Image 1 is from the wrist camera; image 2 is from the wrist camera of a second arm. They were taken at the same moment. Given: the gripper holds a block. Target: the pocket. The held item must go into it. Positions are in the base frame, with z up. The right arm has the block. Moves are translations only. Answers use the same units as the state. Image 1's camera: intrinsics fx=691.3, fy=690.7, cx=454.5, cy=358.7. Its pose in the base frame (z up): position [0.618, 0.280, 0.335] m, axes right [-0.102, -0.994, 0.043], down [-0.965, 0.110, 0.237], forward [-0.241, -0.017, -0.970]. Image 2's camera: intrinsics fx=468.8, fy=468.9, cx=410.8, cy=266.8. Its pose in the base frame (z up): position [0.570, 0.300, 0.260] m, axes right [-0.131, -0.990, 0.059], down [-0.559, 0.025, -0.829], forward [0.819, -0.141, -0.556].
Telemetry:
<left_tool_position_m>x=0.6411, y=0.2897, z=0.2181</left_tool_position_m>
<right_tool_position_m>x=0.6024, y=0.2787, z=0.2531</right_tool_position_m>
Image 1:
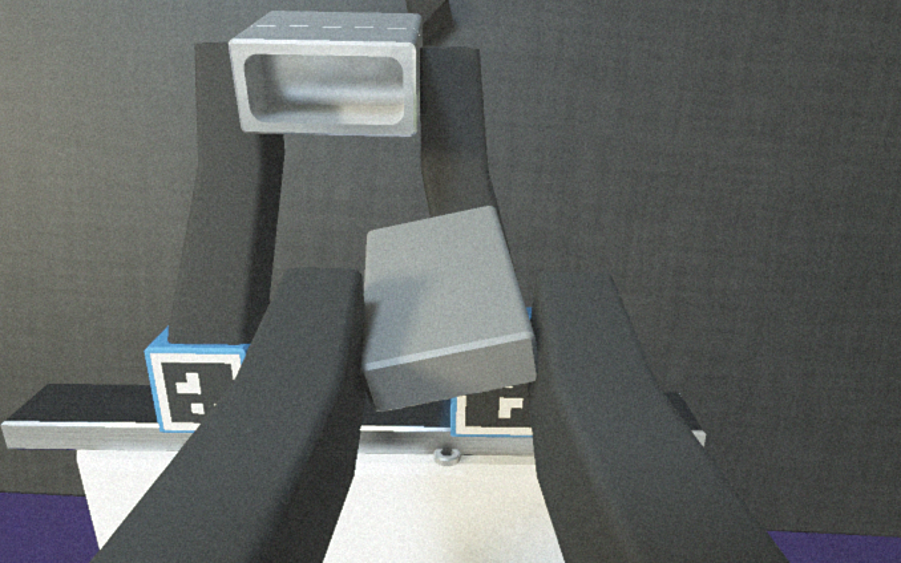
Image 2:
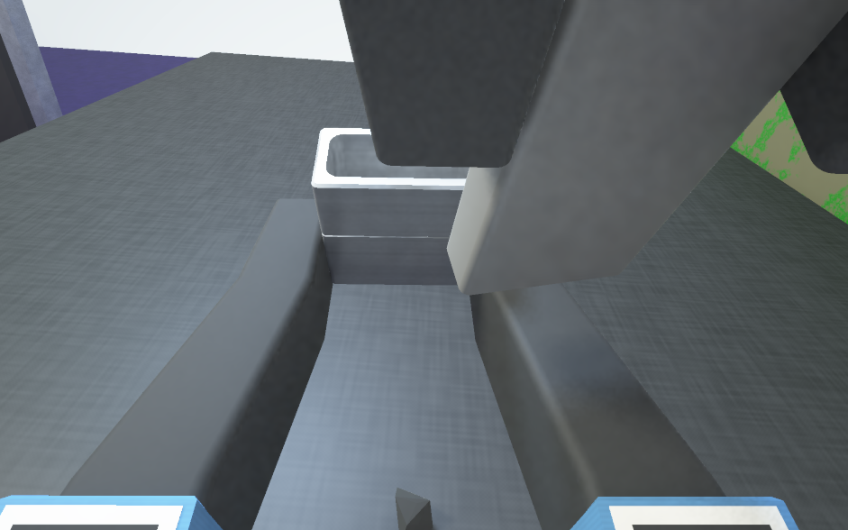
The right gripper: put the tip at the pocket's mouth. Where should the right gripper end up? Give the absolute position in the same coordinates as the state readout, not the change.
x=0.6235, y=0.2911, z=0.2572
